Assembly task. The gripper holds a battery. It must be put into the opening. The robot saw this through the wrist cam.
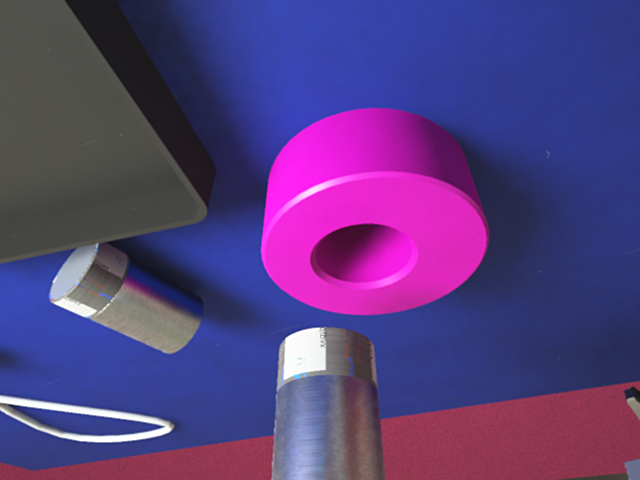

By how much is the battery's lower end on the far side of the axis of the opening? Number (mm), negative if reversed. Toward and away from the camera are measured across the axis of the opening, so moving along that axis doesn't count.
13.1
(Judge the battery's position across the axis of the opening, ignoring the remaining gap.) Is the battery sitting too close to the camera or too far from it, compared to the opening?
Too far
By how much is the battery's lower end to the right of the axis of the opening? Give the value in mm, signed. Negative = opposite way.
-14.9
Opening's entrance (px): x=363, y=259
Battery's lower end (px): x=326, y=349
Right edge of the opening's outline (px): x=412, y=257
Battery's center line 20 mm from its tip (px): x=327, y=406
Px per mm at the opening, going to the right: 2.7
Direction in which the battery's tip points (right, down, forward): [-0.01, -0.77, 0.64]
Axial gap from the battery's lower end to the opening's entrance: 28.8 mm
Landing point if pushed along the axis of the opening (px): x=325, y=281
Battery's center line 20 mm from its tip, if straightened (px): x=327, y=406
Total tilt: 0°
